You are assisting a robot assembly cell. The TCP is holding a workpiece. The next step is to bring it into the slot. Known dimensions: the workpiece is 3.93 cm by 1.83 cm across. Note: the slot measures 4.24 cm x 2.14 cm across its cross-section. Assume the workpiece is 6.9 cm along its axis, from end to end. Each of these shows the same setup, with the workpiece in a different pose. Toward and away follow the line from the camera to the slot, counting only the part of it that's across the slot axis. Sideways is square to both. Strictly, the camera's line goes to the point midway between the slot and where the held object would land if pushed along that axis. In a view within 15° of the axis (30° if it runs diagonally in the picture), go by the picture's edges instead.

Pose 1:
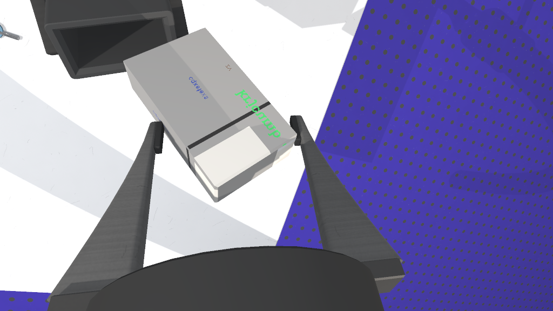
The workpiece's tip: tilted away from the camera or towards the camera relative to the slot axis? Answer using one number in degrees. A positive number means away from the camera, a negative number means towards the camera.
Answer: -7
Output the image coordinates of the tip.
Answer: [167, 56]

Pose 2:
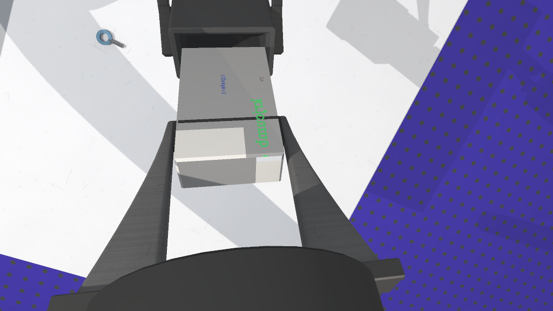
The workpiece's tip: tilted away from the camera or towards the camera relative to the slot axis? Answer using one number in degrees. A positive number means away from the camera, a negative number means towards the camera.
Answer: 0
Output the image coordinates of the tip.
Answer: [224, 62]

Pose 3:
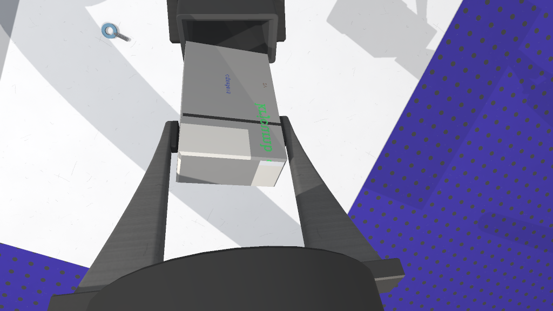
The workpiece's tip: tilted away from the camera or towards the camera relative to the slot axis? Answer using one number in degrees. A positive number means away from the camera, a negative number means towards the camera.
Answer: 0
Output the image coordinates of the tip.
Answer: [224, 62]

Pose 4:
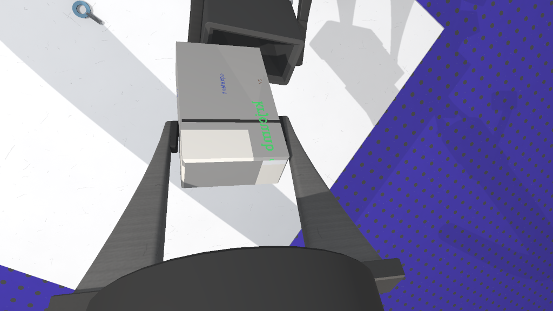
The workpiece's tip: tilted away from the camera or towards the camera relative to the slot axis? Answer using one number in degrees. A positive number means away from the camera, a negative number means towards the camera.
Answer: -3
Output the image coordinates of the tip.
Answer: [217, 59]

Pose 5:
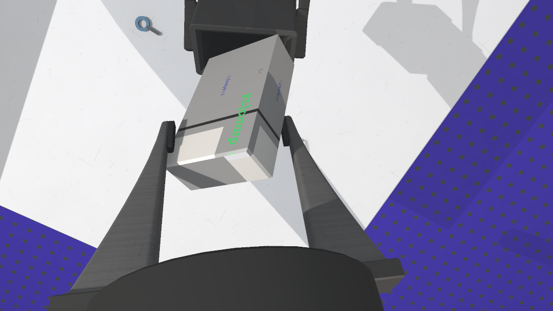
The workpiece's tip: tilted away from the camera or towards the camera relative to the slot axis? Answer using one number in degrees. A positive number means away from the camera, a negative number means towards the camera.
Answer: -2
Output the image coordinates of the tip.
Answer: [251, 60]

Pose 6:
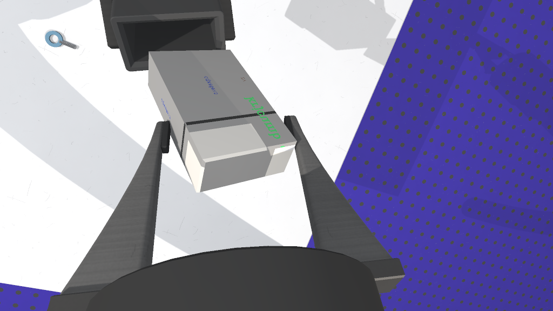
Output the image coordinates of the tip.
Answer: [189, 66]

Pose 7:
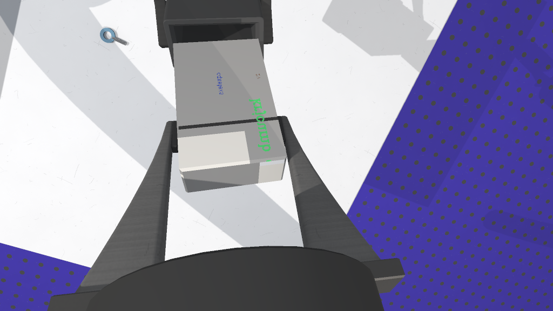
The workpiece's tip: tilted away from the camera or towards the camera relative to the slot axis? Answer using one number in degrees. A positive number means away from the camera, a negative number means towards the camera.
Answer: -6
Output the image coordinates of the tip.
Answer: [217, 54]

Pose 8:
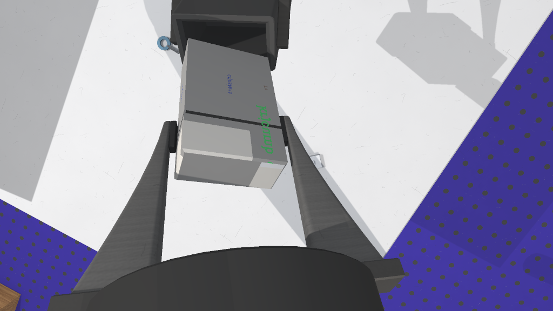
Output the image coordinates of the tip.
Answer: [224, 62]
